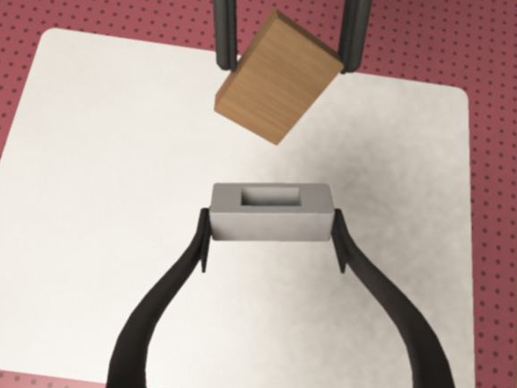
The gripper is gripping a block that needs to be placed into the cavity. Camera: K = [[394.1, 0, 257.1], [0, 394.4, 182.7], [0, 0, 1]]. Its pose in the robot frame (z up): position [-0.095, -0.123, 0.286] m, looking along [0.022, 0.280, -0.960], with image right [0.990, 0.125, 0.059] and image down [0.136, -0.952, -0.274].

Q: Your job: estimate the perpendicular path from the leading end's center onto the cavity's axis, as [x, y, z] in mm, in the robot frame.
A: [7.9, 21.7, -14.3]
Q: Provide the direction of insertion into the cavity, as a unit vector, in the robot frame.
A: [0.11, -0.57, -0.81]
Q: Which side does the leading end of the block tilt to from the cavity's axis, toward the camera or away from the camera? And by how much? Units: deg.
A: 0°
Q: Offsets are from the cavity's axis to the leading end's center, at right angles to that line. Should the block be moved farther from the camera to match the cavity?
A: Yes
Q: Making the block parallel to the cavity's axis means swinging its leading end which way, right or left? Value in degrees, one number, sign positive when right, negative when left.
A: +34
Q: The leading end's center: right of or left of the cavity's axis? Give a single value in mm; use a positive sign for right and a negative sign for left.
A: -9
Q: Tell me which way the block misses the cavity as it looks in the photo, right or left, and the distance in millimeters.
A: Left, 9 millimeters
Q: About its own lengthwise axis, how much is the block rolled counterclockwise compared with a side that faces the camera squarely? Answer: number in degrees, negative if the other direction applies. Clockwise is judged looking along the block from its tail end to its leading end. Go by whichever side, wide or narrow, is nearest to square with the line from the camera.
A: +19
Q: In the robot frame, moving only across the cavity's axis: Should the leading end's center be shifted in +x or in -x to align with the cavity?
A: +x
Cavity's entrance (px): [270, 196]
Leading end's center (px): [245, 121]
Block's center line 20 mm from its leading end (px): [286, 68]
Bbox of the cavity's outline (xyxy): [240, 187, 301, 206]
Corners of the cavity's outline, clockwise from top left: [241, 187], [299, 187], [301, 206], [240, 205]
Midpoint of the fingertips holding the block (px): [287, 67]
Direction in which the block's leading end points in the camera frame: [-0.56, 0.64, 0.52]
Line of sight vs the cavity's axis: 50°
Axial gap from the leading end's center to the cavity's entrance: 50 mm
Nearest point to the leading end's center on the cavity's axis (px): [275, 85]
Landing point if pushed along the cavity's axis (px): [246, 240]
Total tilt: 34°
